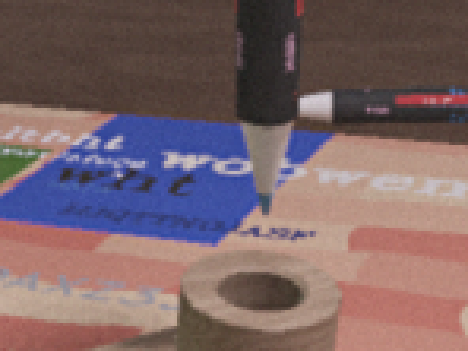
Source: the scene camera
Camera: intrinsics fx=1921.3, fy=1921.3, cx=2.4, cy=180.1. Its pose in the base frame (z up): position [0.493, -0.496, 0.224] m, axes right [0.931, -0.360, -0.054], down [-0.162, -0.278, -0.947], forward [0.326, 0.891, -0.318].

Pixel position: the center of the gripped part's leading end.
(265, 214)
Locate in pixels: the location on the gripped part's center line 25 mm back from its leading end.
(267, 115)
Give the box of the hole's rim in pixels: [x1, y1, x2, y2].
[217, 266, 304, 308]
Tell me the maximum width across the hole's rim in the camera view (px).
87
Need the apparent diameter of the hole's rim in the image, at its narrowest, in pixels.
42
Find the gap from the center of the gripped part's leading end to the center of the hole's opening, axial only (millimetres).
7
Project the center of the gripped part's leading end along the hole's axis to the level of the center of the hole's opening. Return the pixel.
(262, 242)
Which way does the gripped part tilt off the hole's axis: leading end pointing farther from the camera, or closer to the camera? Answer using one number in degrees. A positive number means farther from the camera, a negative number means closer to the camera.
5
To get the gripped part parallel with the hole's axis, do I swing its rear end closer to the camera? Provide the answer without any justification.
no
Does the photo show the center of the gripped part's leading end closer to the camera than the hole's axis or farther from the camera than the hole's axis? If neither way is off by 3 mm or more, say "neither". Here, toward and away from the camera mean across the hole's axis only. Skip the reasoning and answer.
farther
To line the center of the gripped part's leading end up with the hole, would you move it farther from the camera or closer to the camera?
closer
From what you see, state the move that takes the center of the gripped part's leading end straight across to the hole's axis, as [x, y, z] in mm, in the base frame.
[-10.2, -17.7, -2.5]
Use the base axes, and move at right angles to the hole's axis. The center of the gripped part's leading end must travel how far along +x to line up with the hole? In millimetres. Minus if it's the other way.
-10
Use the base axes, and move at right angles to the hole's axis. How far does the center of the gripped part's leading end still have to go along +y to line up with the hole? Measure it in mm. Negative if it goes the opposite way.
-18
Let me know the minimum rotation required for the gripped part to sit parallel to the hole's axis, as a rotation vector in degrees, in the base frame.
[-2, 6, 1]
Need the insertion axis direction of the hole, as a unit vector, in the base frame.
[-0.02, 0.15, -0.99]
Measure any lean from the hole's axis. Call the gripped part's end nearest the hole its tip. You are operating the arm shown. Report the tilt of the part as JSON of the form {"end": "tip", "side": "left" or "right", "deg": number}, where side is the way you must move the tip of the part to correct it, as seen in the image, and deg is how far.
{"end": "tip", "side": "left", "deg": 4}
